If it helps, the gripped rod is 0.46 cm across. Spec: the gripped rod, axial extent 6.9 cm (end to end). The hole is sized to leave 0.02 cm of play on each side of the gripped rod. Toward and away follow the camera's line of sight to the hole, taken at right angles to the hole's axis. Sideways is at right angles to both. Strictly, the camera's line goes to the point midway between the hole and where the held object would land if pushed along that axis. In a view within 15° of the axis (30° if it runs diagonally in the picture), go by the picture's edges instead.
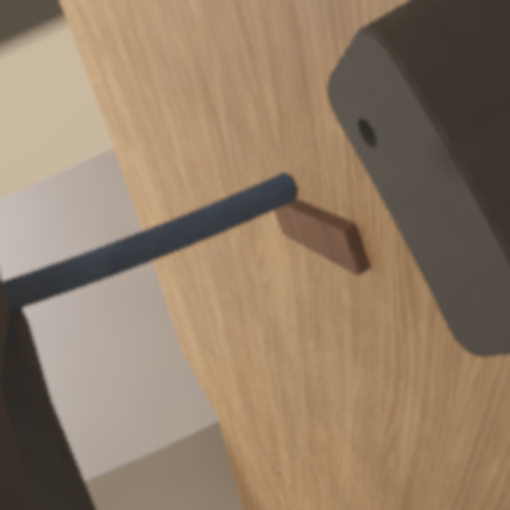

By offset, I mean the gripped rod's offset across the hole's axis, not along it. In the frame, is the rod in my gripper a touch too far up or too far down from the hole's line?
down
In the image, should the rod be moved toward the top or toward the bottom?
Top
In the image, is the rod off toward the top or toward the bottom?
Bottom
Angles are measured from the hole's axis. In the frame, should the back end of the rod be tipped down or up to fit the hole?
down
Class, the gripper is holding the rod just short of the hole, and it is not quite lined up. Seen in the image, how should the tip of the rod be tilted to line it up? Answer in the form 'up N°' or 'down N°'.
up 5°
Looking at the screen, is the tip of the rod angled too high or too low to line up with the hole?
Too low
